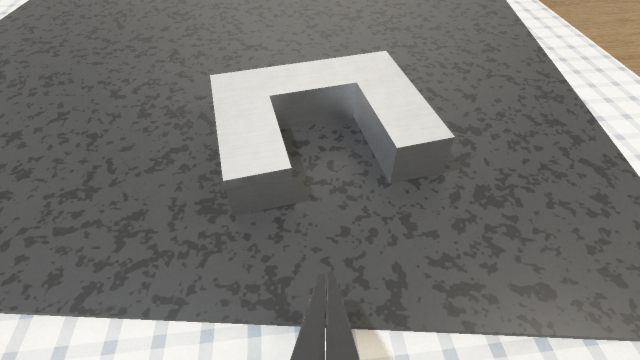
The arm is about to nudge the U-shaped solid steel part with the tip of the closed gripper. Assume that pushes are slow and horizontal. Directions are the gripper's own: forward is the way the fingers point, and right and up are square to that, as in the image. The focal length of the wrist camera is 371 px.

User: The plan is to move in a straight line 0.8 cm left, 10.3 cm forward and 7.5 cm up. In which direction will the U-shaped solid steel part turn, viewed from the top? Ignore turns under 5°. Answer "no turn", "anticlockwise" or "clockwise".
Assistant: no turn

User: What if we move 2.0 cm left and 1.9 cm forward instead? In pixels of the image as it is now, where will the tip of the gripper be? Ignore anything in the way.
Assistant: (274, 268)

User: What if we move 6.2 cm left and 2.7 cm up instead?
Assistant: (131, 210)

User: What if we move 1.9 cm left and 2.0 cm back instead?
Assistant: (256, 328)
